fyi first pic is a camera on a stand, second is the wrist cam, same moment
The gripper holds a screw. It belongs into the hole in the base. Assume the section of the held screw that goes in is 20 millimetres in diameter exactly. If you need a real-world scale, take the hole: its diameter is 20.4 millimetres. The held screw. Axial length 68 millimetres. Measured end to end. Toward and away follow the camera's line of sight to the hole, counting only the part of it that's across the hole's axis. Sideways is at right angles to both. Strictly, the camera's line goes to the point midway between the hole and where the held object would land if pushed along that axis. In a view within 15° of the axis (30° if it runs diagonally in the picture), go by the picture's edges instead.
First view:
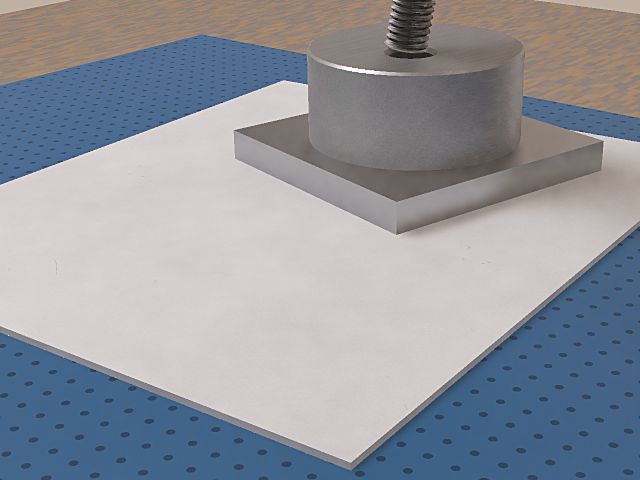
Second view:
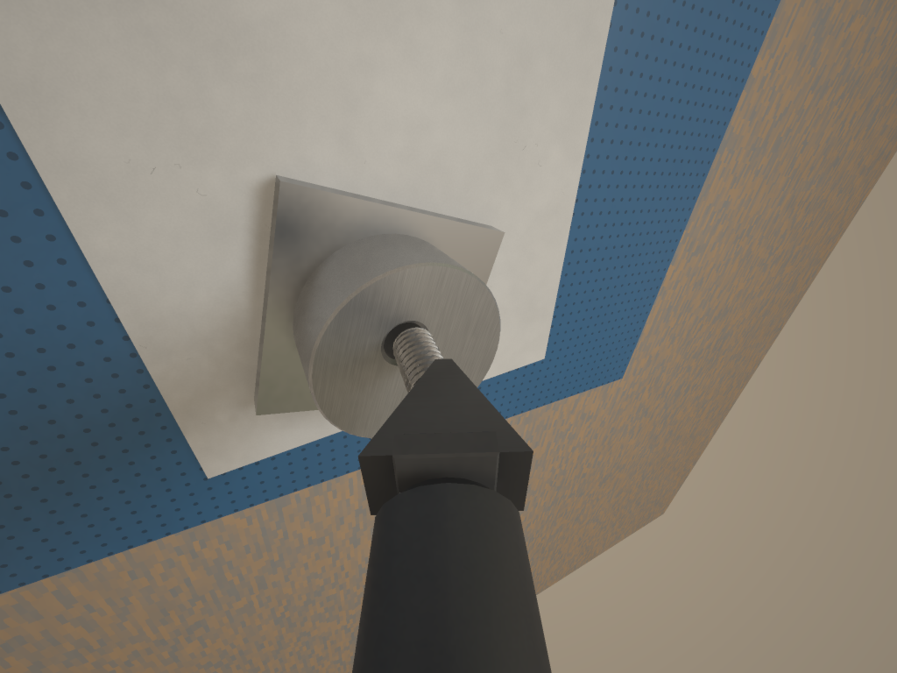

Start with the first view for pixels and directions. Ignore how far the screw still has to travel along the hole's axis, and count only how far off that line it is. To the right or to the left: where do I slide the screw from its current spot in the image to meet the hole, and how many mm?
To the right, 2.4 mm

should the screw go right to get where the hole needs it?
yes

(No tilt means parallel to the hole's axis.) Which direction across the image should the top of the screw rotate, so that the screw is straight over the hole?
Left

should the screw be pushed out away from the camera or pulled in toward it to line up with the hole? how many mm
pulled in toward the camera, 1.3 mm

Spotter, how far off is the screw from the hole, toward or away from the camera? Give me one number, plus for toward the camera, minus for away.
-1.3 mm
